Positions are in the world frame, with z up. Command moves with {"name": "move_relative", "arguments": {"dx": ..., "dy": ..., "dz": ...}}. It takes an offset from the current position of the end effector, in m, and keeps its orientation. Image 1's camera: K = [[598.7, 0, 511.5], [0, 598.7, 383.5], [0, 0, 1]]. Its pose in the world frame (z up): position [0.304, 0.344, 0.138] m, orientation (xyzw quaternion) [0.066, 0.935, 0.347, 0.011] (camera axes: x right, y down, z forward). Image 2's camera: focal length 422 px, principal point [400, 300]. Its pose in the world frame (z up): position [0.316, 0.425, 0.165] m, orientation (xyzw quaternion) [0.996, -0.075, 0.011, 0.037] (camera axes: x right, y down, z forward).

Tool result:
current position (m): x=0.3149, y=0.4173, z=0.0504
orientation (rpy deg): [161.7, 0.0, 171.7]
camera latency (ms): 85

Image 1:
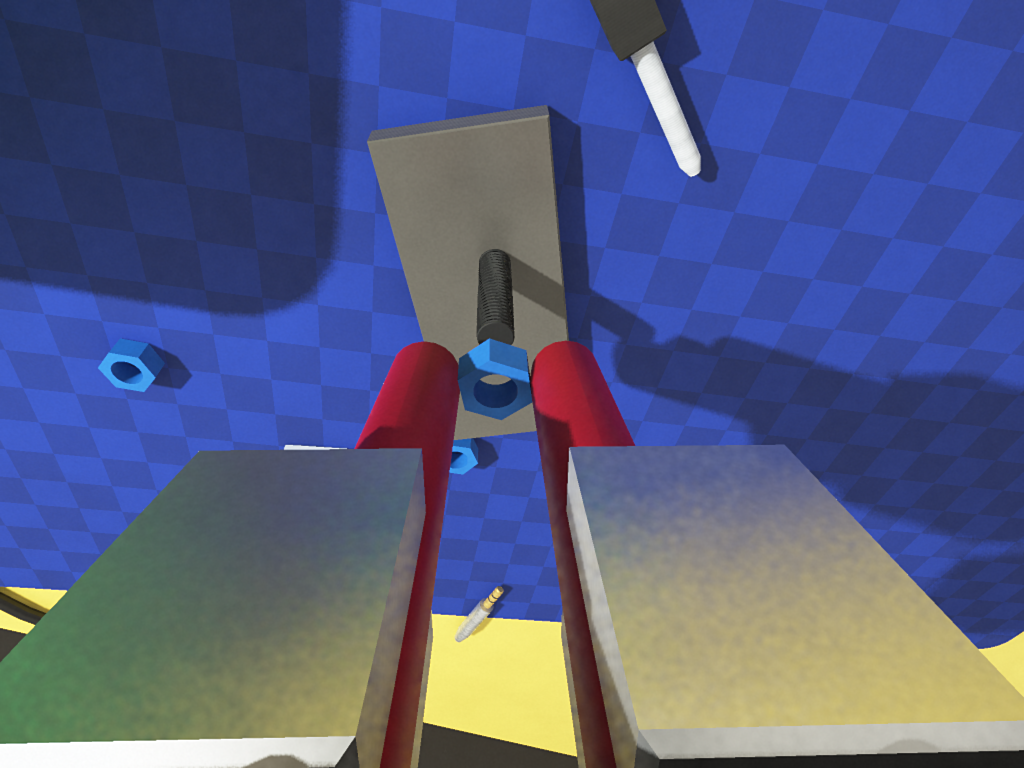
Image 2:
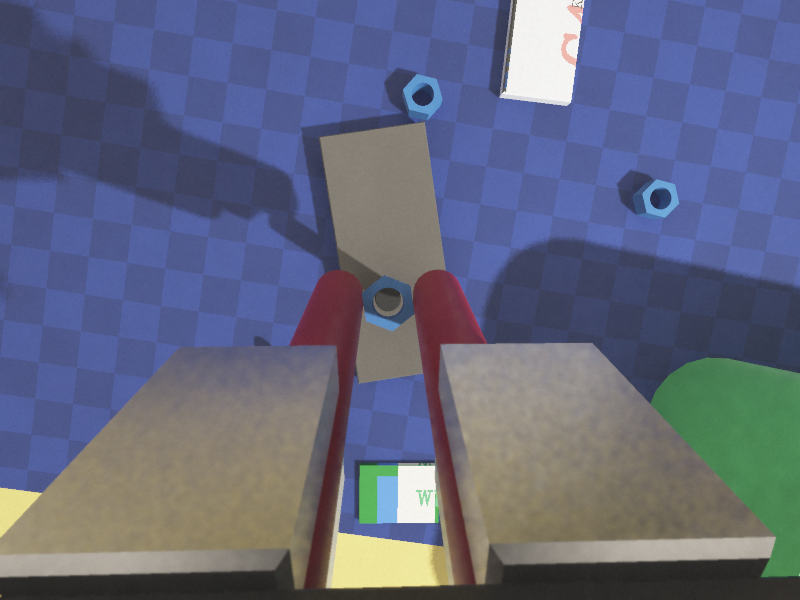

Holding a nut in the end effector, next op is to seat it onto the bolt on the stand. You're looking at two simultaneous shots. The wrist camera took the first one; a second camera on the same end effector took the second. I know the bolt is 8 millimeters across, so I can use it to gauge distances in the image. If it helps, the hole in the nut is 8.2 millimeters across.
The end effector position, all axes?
x=0.3149, y=0.4173, z=0.0504
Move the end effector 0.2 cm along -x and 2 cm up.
{"name": "move_relative", "arguments": {"dx": -0.0020, "dy": 0.0000, "dz": 0.0200}}
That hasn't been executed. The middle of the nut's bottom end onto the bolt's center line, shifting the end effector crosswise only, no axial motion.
{"name": "move_relative", "arguments": {"dx": 0.0000, "dy": 0.0000, "dz": 0.0000}}
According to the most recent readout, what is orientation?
[161.7, 0.0, 171.7]
